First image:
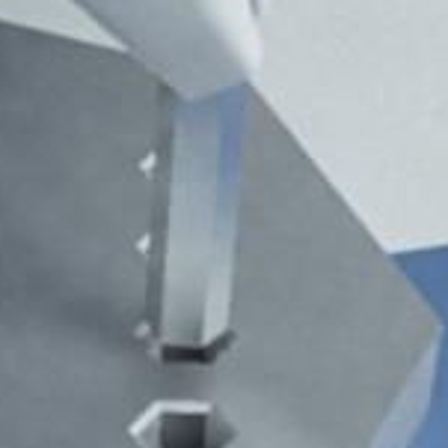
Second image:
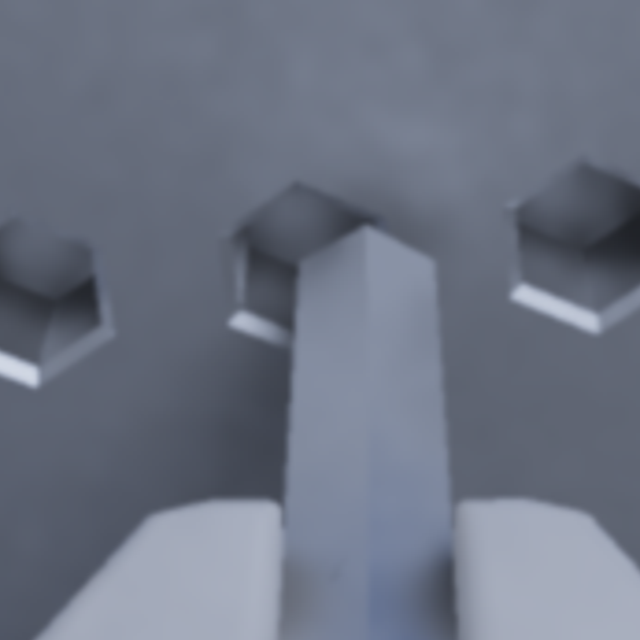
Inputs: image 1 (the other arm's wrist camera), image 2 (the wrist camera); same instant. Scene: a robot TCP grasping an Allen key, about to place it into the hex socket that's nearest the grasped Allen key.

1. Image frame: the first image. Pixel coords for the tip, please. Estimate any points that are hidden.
(185, 328)
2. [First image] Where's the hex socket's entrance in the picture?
(185, 335)
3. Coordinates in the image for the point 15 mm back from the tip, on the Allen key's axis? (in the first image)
(197, 164)
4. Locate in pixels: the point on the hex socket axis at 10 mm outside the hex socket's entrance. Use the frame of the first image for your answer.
(193, 230)
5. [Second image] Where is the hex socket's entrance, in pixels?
(307, 271)
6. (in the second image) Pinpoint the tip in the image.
(367, 293)
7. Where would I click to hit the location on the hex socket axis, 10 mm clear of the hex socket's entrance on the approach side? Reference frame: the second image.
(302, 370)
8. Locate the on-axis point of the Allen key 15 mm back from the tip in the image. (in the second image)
(367, 455)
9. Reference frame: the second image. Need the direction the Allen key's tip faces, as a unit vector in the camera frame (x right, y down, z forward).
[-0.02, -0.31, 0.95]
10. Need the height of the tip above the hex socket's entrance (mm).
3
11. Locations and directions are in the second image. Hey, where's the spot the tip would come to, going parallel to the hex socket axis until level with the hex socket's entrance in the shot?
(367, 269)
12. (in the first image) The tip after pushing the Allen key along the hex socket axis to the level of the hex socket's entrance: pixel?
(183, 354)
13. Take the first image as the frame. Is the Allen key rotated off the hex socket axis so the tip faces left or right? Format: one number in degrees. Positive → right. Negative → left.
0.0
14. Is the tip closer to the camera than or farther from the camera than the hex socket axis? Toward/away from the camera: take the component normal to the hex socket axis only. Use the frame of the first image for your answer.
closer
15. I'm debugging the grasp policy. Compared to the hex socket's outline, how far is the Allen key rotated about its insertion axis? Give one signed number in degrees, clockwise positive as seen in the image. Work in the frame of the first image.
5.7°
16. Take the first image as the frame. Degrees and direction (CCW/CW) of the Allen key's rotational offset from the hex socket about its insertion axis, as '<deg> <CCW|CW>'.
5.7 CW
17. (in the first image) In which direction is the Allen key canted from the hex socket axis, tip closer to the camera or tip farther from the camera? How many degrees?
0.0°
